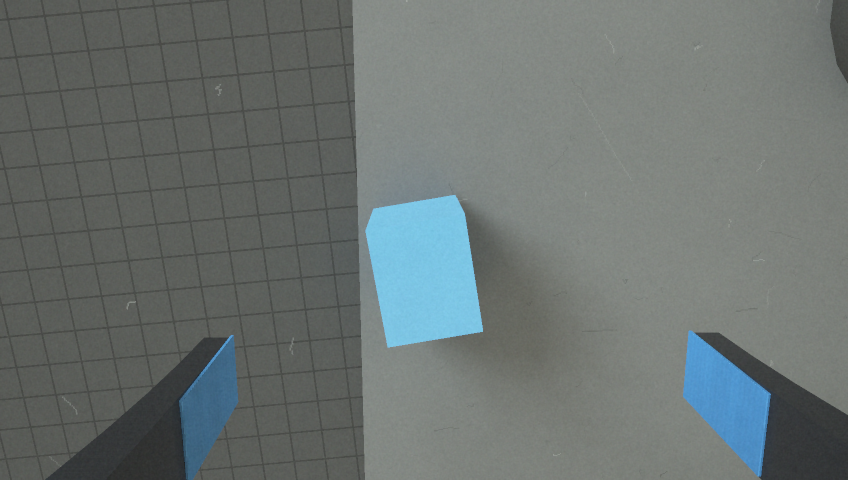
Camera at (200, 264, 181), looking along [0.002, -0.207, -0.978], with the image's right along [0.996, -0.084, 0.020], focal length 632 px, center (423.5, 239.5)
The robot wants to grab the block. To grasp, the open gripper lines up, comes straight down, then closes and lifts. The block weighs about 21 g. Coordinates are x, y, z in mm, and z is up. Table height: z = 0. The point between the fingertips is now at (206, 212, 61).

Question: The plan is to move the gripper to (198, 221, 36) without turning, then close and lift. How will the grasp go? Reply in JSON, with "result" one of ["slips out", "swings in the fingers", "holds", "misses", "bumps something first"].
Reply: {"result": "misses"}
